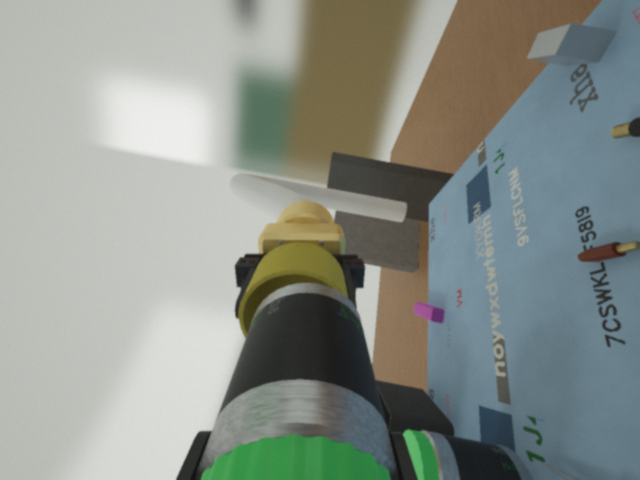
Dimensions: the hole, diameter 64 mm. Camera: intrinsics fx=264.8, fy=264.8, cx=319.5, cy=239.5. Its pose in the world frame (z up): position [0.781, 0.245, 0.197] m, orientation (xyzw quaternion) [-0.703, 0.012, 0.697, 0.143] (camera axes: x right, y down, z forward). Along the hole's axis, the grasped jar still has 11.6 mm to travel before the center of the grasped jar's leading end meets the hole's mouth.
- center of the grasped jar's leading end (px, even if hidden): [307, 328]
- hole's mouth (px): [295, 320]
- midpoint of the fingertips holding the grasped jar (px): [301, 436]
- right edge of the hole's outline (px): [347, 324]
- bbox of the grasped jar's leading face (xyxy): [257, 284, 357, 367]
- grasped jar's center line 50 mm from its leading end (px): [302, 413]
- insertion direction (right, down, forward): [-0.02, -0.35, 0.94]
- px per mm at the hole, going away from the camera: 1.4
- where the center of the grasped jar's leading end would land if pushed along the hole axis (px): [308, 316]
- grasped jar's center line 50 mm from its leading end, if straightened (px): [303, 413]
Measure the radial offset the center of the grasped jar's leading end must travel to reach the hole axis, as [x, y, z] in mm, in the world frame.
[-1.9, -4.2, 7.1]
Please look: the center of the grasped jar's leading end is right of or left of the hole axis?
right
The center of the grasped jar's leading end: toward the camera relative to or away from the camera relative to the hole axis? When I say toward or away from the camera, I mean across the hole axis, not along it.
toward
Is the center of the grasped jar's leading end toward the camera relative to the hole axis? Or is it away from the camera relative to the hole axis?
toward
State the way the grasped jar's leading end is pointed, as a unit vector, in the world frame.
[-0.84, 0.54, 0.08]
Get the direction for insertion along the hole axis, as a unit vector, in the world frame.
[-0.84, 0.53, 0.09]
